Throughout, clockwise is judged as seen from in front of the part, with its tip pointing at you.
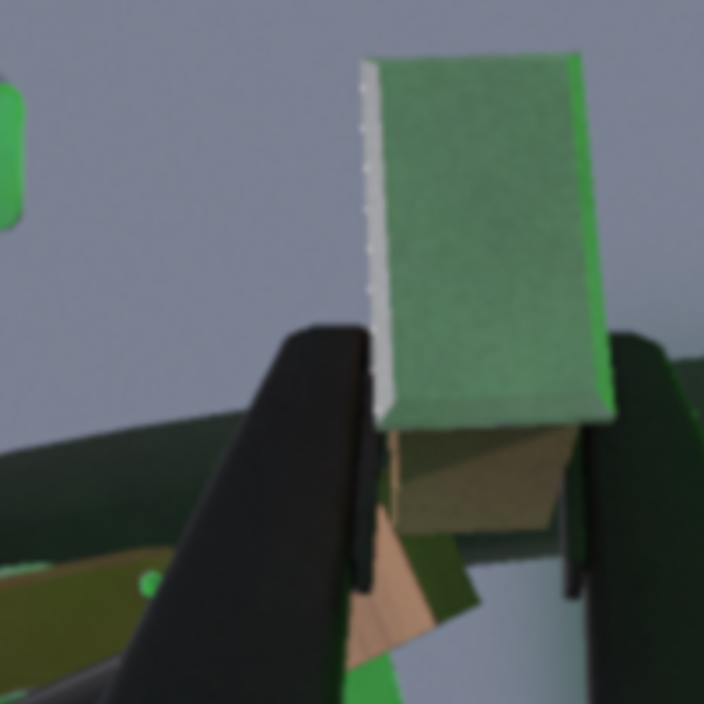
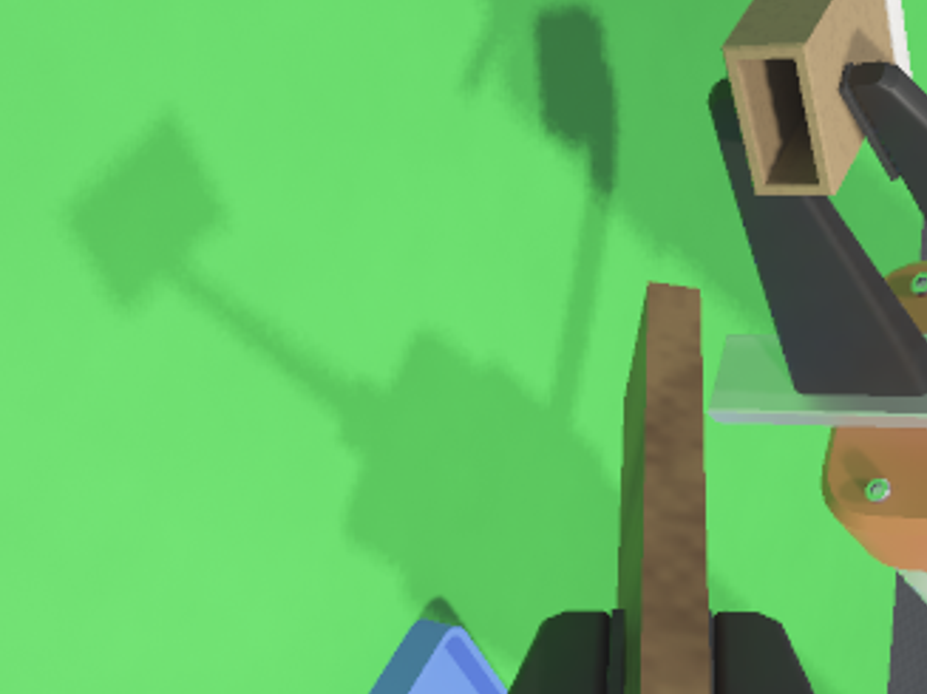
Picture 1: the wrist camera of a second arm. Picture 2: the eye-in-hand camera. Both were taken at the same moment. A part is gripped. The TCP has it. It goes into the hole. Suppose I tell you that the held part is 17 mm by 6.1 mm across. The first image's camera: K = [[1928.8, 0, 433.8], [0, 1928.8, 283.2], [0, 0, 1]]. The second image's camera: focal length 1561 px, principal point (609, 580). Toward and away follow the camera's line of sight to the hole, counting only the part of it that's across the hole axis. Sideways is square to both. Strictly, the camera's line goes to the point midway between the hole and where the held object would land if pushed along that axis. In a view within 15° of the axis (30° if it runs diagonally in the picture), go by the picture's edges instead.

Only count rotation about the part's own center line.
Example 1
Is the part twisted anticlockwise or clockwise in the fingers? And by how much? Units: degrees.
anticlockwise, 10°
